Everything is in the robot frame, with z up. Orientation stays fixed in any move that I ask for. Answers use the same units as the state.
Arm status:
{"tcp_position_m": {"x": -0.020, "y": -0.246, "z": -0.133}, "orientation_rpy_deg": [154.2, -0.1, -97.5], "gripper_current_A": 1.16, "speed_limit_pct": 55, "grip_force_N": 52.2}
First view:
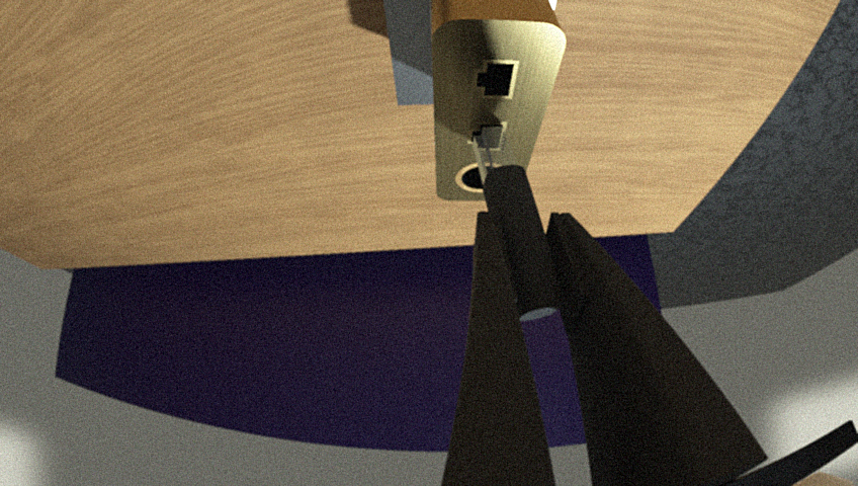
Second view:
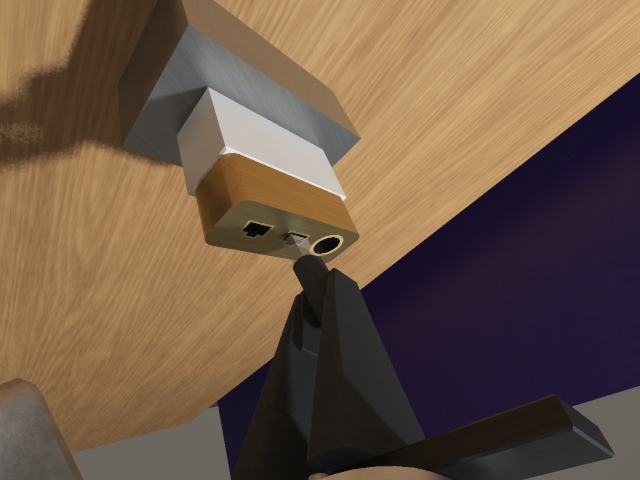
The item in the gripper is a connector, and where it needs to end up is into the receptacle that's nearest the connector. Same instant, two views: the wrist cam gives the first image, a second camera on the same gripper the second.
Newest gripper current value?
1.16 A

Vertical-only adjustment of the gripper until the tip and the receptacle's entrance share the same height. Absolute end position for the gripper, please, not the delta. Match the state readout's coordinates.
{"x": -0.020, "y": -0.246, "z": -0.135}

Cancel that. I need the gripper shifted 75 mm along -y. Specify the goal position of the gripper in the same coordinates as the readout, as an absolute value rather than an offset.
{"x": -0.020, "y": -0.321, "z": -0.133}
